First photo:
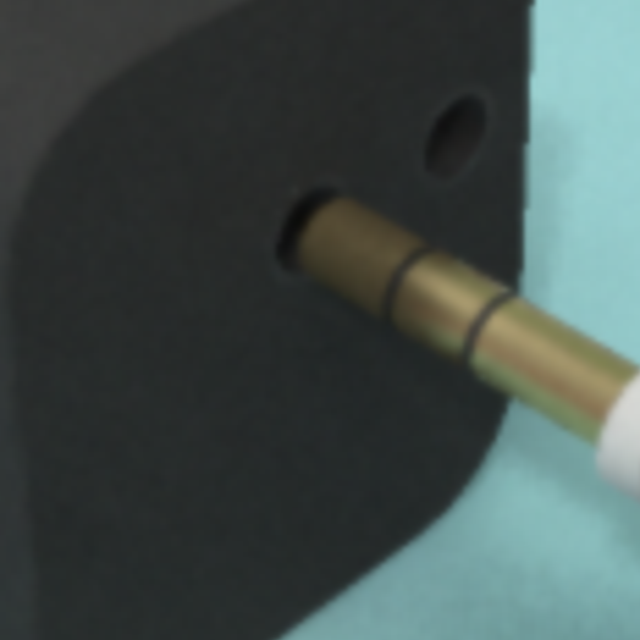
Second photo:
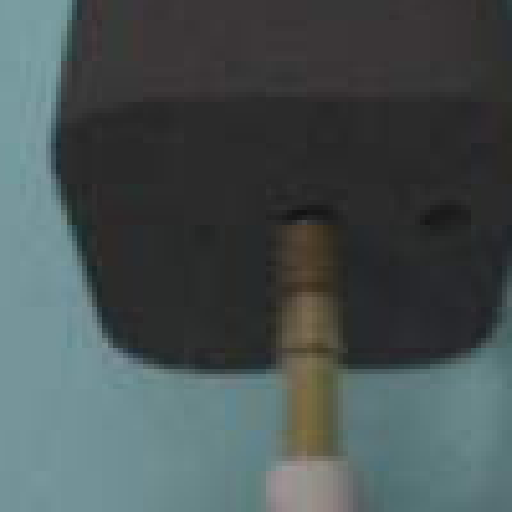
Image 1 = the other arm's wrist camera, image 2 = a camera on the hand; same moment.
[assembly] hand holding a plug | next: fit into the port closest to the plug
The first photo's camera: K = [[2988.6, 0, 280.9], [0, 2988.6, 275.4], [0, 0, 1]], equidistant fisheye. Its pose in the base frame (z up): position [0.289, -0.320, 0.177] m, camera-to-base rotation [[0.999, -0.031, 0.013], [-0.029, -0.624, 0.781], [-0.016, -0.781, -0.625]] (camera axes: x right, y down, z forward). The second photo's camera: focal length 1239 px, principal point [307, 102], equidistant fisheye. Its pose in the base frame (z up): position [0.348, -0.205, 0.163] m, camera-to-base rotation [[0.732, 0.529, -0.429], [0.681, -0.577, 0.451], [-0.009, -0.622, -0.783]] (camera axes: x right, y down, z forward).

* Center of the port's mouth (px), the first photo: [310, 229]
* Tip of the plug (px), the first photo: [321, 232]
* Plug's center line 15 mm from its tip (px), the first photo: [476, 323]
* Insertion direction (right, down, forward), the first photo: [-0.71, -0.43, 0.56]
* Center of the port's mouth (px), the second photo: [311, 221]
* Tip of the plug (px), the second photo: [308, 228]
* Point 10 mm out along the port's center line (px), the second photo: [312, 297]
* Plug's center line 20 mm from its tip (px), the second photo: [310, 387]
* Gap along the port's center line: 1.5 mm
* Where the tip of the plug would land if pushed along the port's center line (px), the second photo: [307, 217]
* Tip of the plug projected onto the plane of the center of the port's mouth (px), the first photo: [306, 223]

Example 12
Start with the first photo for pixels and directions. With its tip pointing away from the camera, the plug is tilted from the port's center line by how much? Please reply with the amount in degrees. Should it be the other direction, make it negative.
0.0

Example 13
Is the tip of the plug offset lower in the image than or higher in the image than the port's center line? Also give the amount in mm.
0.2 mm higher
